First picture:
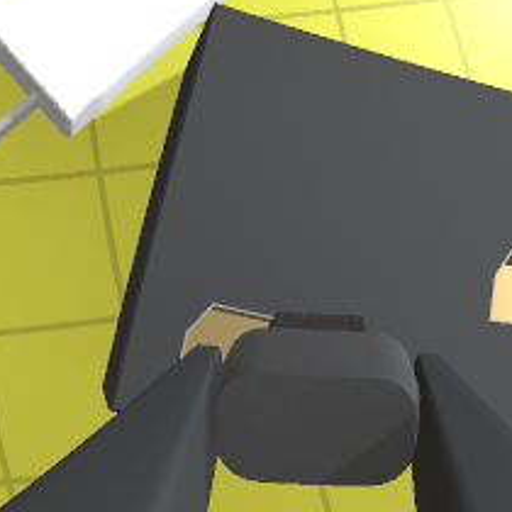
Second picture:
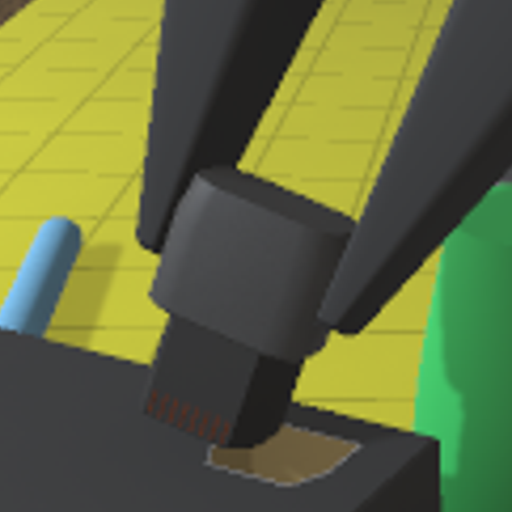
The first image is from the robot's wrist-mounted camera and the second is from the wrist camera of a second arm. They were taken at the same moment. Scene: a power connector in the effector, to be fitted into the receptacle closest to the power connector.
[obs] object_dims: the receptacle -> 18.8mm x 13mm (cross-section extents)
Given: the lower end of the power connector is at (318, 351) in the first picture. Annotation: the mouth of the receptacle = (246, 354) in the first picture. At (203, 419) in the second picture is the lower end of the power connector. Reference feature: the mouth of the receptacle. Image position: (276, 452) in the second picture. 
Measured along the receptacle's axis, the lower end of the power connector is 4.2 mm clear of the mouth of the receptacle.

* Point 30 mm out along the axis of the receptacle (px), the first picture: (300, 365)
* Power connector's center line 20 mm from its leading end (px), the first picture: (316, 392)
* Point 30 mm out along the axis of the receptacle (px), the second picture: (260, 258)
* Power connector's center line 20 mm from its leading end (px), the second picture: (248, 291)
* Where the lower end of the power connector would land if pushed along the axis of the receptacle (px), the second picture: (206, 445)
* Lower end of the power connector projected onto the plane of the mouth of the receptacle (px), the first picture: (310, 350)
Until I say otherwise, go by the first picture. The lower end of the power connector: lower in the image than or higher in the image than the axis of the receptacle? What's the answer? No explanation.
Higher
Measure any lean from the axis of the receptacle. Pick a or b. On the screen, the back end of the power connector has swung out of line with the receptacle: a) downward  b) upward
a
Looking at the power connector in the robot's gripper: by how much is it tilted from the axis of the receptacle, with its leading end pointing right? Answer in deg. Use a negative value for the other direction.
17
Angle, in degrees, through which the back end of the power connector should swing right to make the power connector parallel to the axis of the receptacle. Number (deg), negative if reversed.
17
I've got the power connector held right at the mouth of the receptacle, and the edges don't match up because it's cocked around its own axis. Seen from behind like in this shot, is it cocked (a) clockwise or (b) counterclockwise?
b
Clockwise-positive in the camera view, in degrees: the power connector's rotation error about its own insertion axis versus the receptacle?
-11°
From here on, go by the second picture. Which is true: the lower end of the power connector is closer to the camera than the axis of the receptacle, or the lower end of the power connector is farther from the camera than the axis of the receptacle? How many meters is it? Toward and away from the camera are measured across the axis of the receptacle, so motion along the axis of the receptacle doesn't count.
0.004 m farther
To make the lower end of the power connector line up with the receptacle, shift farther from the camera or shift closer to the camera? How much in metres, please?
0.004 m closer
